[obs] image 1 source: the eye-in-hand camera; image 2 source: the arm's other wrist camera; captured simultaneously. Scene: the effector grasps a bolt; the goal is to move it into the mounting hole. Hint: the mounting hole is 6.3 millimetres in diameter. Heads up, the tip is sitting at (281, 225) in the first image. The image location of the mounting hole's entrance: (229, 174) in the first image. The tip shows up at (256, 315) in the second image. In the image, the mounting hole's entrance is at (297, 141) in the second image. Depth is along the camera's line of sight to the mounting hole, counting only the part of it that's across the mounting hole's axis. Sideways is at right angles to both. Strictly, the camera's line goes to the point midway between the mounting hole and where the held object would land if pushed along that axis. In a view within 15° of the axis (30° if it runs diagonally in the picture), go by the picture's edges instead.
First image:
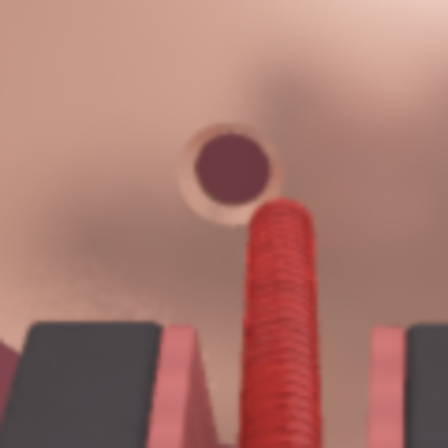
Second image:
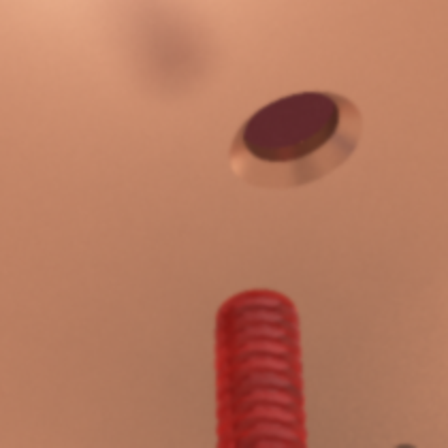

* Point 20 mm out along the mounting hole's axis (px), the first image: (178, 256)
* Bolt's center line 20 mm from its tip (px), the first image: (280, 389)
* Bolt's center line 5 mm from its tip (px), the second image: (259, 386)
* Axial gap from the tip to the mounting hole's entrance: 10.3 mm
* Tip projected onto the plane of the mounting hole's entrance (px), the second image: (216, 181)
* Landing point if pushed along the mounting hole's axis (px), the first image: (298, 186)

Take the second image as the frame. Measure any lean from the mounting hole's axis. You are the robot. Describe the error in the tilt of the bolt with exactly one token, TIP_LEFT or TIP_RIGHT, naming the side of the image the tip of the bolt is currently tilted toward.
TIP_RIGHT

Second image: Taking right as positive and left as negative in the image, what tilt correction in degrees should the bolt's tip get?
-11°

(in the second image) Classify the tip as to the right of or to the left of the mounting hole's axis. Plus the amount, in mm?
Left, 5.6 mm

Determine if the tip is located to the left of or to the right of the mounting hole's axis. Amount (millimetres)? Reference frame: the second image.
Left, 5.6 mm

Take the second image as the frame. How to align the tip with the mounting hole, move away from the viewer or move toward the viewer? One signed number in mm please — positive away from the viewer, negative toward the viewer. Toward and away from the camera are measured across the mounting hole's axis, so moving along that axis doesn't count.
-1.0

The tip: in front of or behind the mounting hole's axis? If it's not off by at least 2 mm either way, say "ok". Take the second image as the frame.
ok

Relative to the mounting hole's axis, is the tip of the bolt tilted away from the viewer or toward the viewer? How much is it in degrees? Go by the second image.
Away, 9 degrees

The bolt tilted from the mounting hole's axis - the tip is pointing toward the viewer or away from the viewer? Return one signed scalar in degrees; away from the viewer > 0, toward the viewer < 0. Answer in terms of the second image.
9

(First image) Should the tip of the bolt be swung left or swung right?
It should be swung right.

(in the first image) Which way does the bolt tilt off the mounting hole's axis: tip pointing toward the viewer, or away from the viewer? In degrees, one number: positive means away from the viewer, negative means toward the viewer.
-7

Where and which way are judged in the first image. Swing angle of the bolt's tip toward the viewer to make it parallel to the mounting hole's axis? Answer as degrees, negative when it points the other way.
-7
